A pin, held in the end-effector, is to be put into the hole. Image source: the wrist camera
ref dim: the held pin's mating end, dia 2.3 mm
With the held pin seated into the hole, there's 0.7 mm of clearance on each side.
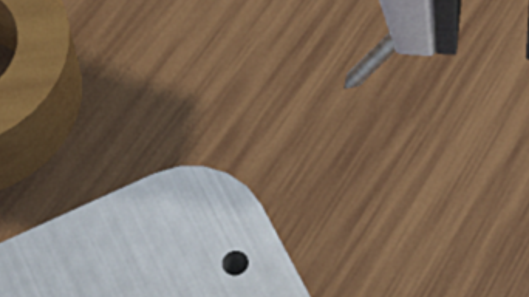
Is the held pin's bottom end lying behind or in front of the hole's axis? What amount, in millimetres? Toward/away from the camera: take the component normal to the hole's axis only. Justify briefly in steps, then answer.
Tip at (344, 87), hole at (235, 263)
Gap along the axis ≈ 28.8 mm
Pushed straight in, it lands at (334, 175)
Its miss has a component of 89.6 px away from the viewer
Scale that way ≈ 6.49 px/mm
Offset = 89.6 / 6.49 = 13.8 mm
So: 13.8 mm behind

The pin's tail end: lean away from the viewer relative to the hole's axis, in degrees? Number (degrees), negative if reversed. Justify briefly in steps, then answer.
Tip at (344, 87)
10 mm back along its center line: (373, 60)
If it were straight, that would be at (349, 51)
The difference has a component of 5.6 px toward the viewer
At about 7.06 px/mm, that's 5.6 / 7.06 = 0.8 mm
Its tail end leans asin(0.8 / 10) = 5° that way, so its tip points away from the viewer
So: -5

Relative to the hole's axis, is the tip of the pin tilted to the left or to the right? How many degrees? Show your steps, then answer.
Tip at (344, 87)
10 mm back along its center line: (373, 60)
If it were straight, that would be at (349, 51)
The difference has a component of 24.7 px to the right
At about 8.05 px/mm, that's 24.7 / 8.05 = 3.1 mm
Its tail end leans asin(3.1 / 10) = 18° that way, so its tip points to the left
So: 18° left
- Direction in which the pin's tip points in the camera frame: [-0.47, 0.41, 0.78]
